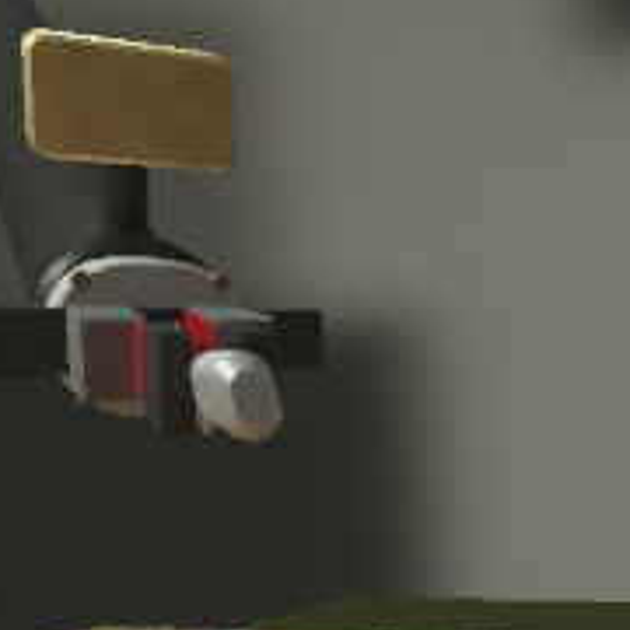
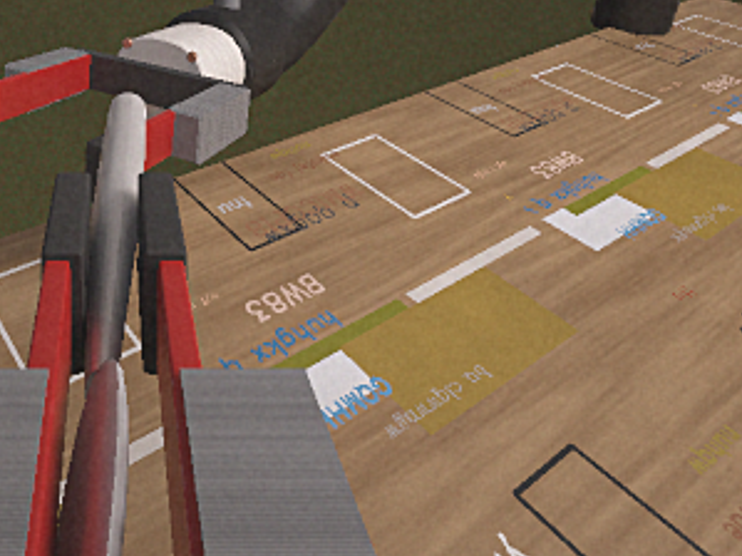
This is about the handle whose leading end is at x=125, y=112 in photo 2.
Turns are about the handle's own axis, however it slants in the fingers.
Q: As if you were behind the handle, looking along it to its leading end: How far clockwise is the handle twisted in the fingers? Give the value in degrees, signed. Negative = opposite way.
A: 13

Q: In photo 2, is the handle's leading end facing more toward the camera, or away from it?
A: Away

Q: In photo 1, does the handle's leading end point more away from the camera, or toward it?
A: Toward
